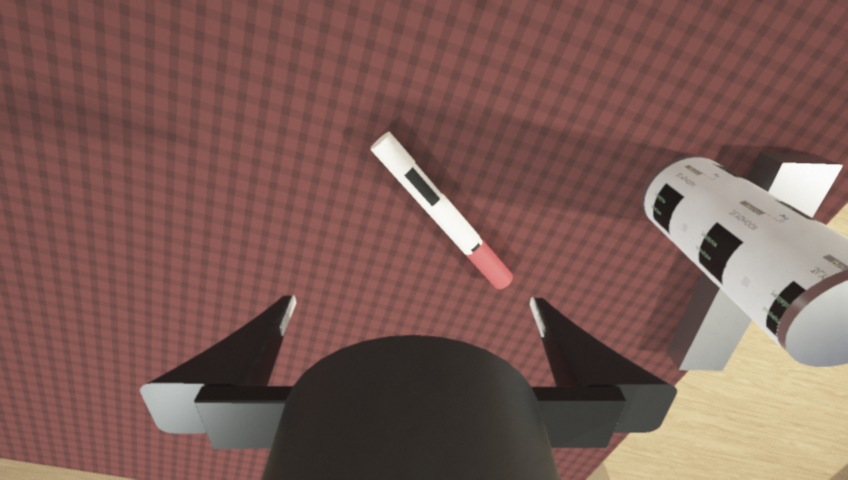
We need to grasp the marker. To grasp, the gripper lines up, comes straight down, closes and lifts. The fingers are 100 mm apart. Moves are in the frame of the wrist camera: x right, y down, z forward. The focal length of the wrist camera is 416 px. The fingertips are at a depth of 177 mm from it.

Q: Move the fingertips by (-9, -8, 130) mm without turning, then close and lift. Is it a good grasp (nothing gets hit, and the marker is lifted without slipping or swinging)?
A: No.
